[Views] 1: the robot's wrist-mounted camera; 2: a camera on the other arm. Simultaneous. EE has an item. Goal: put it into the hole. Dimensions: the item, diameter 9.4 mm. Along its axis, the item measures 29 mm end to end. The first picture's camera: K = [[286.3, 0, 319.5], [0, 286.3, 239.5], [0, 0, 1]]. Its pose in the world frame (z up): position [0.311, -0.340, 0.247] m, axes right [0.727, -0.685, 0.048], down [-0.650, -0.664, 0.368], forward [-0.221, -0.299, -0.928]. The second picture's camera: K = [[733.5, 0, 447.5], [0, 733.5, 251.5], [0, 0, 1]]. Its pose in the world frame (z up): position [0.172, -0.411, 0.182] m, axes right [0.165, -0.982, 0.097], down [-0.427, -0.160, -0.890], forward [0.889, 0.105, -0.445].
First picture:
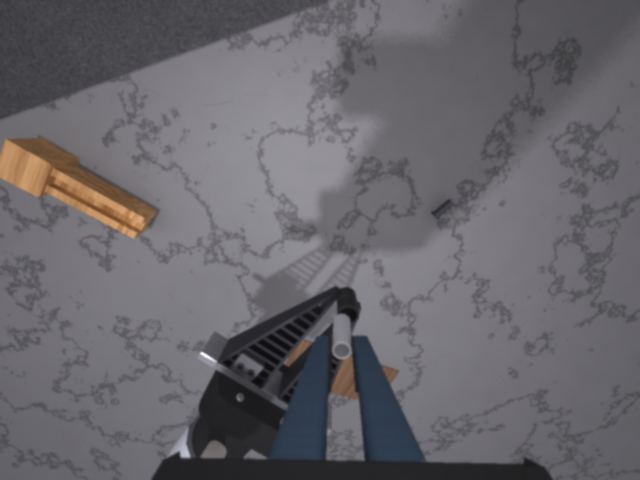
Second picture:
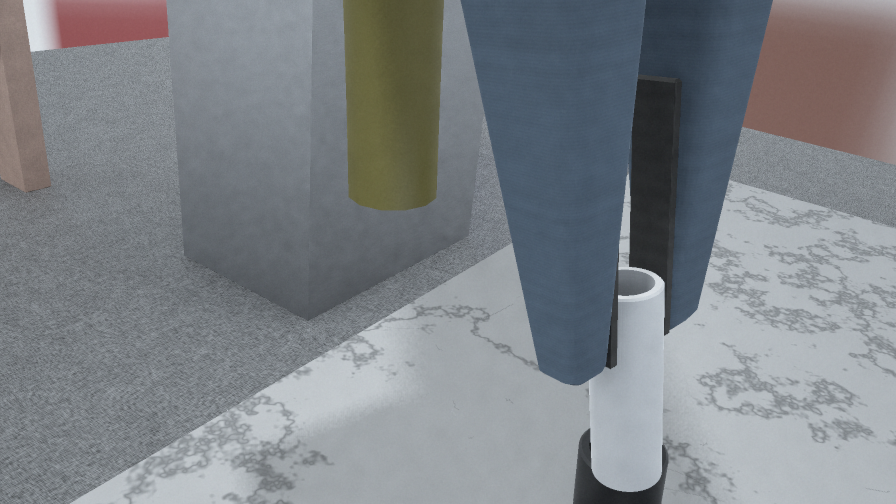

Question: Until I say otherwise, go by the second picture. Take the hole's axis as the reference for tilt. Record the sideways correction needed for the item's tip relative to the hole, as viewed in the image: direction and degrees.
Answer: Left, 6.5°

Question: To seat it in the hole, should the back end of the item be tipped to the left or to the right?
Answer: right

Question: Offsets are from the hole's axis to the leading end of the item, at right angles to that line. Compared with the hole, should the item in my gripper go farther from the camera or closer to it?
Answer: It should go farther from the camera.

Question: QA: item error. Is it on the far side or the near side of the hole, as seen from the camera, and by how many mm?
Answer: Near side, 5 mm

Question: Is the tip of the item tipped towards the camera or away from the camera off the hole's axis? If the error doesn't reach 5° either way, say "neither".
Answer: neither

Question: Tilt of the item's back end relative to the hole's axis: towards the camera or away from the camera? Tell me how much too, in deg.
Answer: 1.1° away
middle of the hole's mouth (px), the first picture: [348, 315]
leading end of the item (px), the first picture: [341, 321]
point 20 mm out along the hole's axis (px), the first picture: [351, 337]
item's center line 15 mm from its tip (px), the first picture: [341, 335]
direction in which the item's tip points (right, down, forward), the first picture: [0.08, -0.21, 0.97]
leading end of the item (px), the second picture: [626, 467]
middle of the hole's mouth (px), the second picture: [623, 448]
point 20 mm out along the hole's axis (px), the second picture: [639, 331]
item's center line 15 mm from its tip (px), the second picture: [625, 376]
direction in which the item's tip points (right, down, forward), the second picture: [0.10, 0.91, 0.39]
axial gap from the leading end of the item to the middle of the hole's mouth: 1 mm
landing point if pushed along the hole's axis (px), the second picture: [625, 473]
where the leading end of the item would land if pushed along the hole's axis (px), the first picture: [341, 320]
